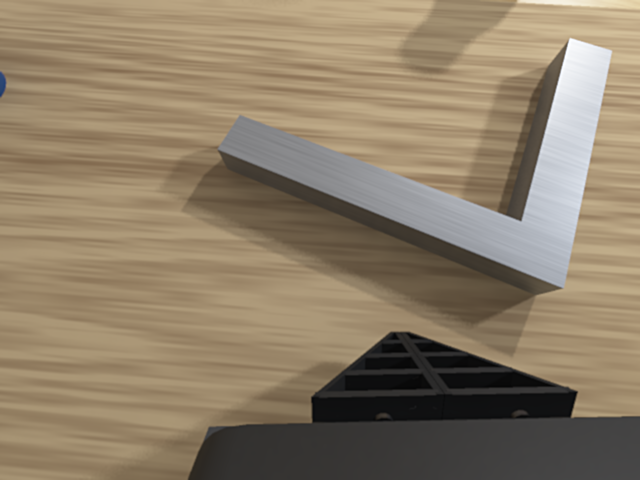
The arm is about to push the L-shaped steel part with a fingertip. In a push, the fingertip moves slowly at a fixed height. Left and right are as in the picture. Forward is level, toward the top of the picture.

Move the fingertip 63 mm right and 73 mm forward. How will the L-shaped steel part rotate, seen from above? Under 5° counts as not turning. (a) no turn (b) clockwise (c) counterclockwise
c

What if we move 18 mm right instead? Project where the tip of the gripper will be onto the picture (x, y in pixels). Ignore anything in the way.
[442, 346]
